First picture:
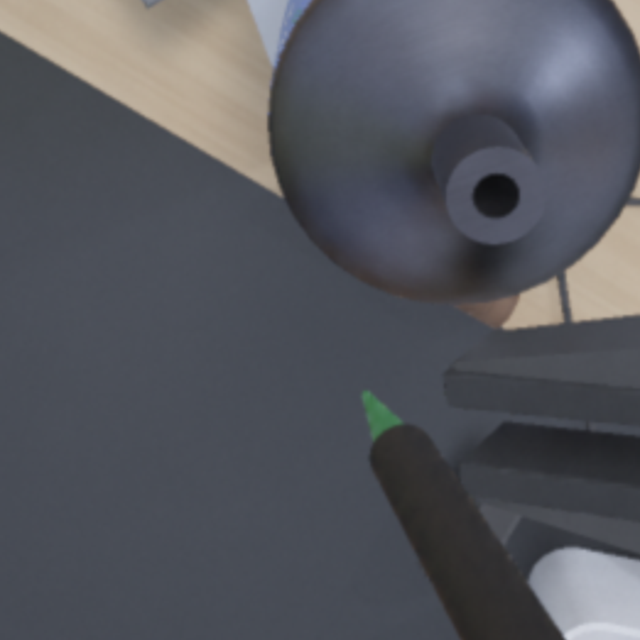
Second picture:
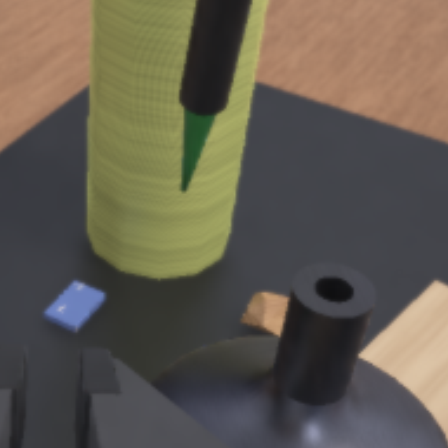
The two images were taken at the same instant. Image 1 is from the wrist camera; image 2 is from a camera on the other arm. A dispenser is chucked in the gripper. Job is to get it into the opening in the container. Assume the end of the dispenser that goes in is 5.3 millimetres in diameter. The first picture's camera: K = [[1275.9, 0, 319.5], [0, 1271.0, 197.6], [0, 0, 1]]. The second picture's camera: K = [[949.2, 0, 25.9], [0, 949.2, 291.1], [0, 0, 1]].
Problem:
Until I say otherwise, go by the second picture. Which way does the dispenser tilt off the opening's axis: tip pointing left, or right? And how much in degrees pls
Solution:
5° left

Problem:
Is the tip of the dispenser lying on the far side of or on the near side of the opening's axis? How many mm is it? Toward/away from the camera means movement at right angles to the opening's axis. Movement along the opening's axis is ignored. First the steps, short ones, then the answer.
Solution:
The second picture: tip at (183, 190), opening at (334, 289)
The first picture: tip at (366, 394), opening at (496, 195)
Let g be the gap along the axis, d the offset away from the second picture's camera, and s the offset to the right in the second picture
s ≈ -26.0 mm
In the second picture it looks 10.2 mm out along the axis: 0.76 g + 0.64 d + 0.07 s = 10.2
In the first picture it looks -26.0 mm across the axis (right is positive): -0.86 d + 0.51 s = -26.0
Solving: g = 3.3 mm, d = 14.8 mm
Final answer: 14.8 mm to the far side

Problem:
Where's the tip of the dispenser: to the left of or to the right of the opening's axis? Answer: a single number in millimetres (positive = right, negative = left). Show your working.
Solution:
Tip at (183, 190), opening at (334, 289)
Gap along the axis ≈ 3.4 mm
Pushed straight in, it lands at (181, 206)
Its miss has a component of 164.4 px left
Scale that way ≈ 6.34 px/mm
Offset = 164.4 / 6.34 = 25.9 mm
Final answer: -25.9

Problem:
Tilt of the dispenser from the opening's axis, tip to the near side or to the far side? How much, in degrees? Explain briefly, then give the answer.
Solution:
If it were straight, the dispenser would be seen about 54° from end-on
It's seen about 45° from end-on
Its rear end leans 54 - 45 = 9° to the near side, so its tip points to the far side
Final answer: 9° to the far side
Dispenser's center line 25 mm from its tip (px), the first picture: (413, 473)
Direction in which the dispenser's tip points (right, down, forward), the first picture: [-0.17, -0.19, 0.97]
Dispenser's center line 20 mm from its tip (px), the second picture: (203, 98)
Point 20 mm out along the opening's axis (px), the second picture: (362, 182)
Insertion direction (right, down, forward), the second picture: [0.02, 0.74, 0.67]
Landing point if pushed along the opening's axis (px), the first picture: (365, 384)
